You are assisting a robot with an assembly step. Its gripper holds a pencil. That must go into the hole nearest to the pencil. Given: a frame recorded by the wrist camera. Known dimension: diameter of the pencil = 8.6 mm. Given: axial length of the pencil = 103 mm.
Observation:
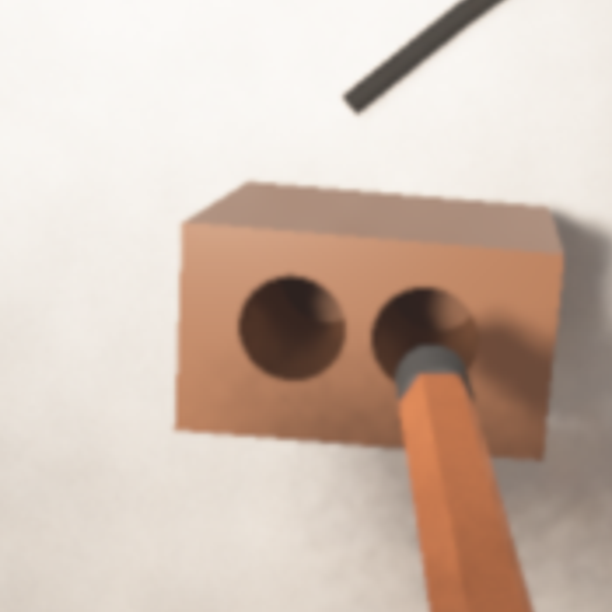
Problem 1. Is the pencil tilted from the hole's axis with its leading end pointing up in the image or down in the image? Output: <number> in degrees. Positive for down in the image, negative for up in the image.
-5

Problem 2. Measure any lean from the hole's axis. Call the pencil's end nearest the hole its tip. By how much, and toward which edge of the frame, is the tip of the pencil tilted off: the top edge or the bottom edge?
5° toward the top edge

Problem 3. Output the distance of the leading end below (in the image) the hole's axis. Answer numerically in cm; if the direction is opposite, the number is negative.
-0.25

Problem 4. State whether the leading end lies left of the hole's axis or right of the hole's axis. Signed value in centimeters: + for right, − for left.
0.23

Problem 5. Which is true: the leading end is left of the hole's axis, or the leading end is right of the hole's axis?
Right

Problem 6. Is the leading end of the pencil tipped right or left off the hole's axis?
Left

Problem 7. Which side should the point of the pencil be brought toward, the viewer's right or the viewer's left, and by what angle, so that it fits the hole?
The viewer's right, 6°
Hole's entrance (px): (424, 339)
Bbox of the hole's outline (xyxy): [370, 286, 478, 392]
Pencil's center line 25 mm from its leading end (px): (447, 452)
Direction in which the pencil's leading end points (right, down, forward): [-0.10, -0.32, 0.94]

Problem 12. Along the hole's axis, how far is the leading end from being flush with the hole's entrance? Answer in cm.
Hard to tell when looking along the axis: roughly 1.80 to 4.00 cm. A side view would help.
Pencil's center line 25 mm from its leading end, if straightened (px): (421, 433)
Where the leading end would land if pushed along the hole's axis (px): (440, 322)
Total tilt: 8 degrees
